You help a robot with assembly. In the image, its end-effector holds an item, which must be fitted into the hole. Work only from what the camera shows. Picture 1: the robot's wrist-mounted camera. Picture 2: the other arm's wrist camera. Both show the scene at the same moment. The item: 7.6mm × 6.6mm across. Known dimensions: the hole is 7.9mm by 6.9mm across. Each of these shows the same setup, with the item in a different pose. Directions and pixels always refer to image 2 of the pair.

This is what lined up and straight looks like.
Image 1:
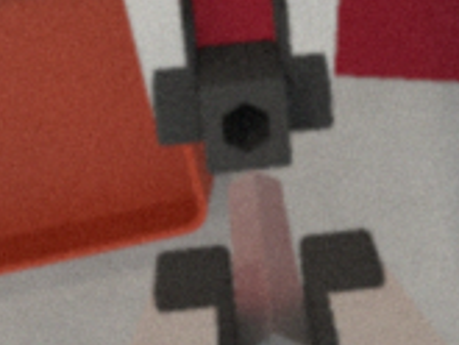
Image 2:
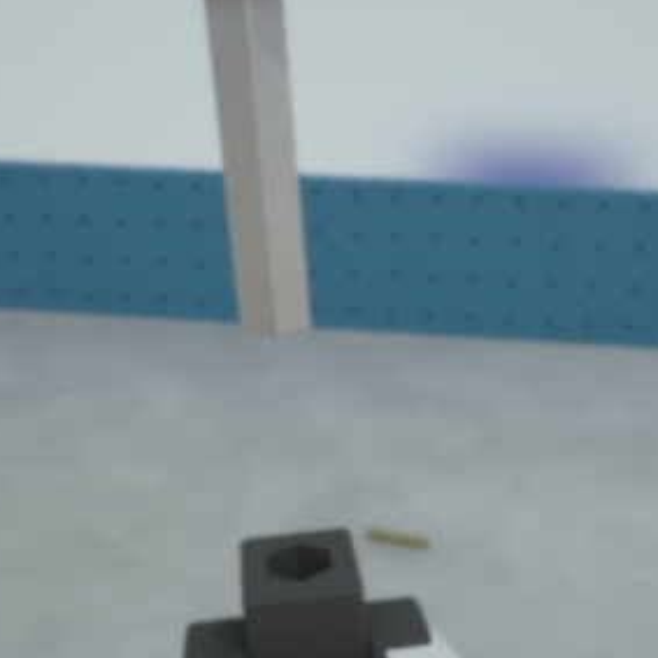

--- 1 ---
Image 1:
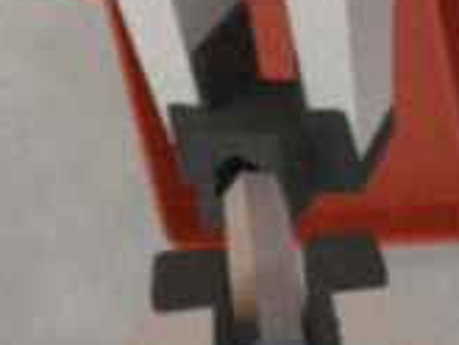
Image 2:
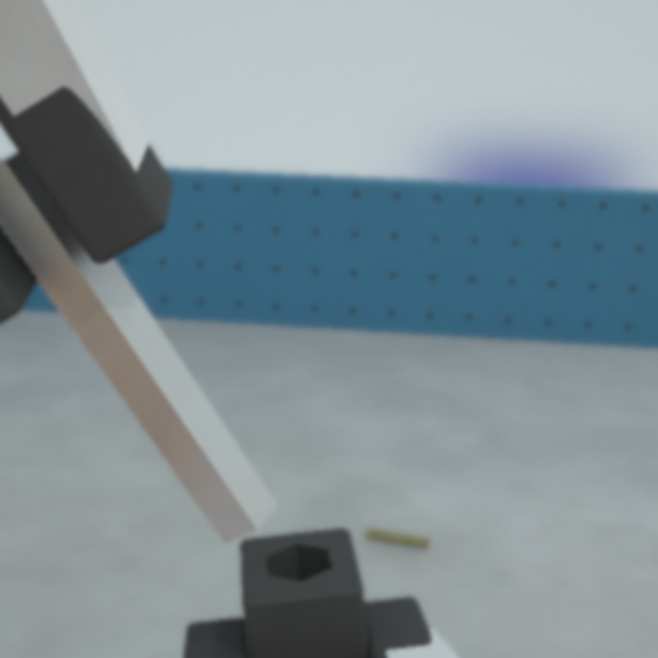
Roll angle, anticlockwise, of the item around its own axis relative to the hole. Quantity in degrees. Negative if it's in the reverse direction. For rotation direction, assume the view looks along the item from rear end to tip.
18

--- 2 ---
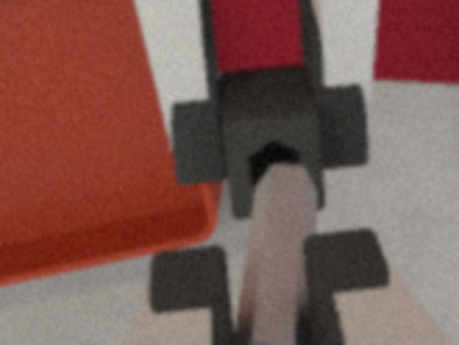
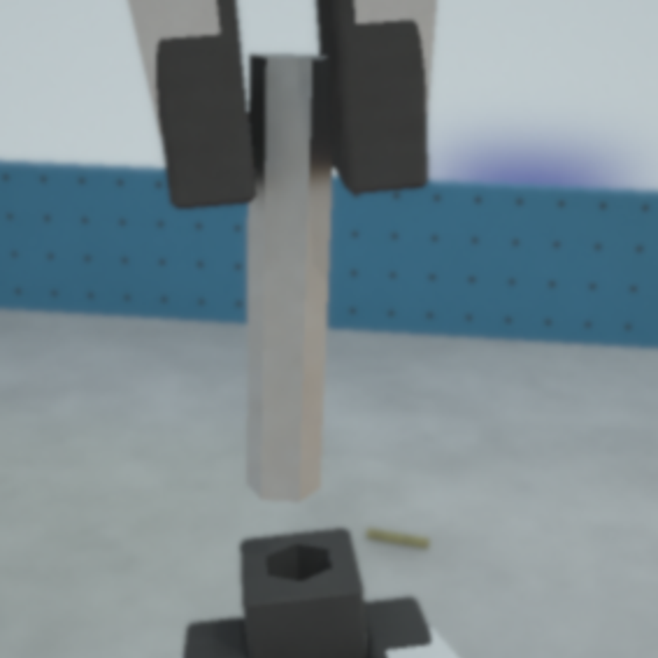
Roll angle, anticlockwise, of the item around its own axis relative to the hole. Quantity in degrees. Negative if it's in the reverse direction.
22

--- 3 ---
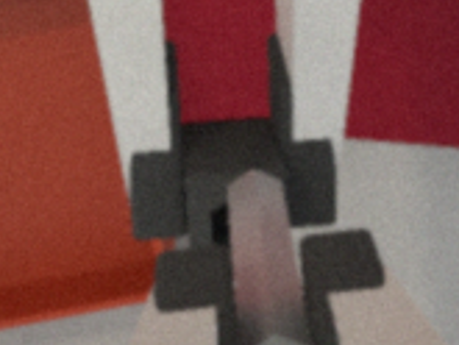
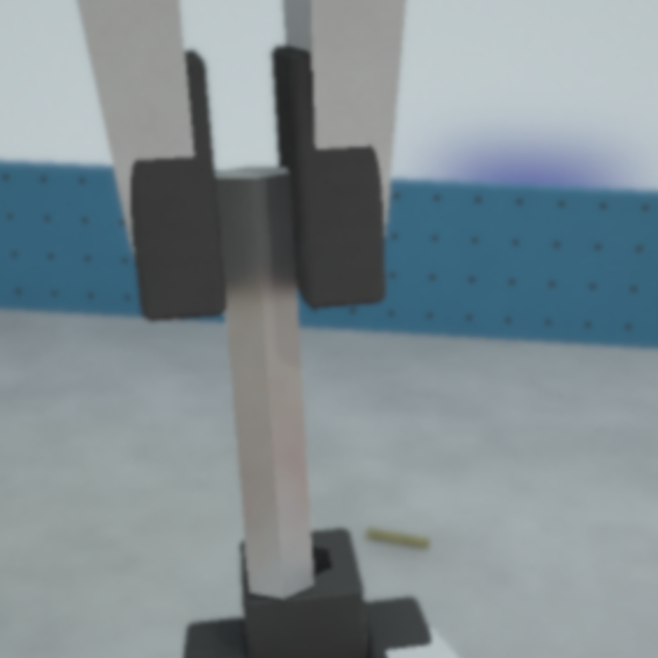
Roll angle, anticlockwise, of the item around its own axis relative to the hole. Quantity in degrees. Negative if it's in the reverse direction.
3
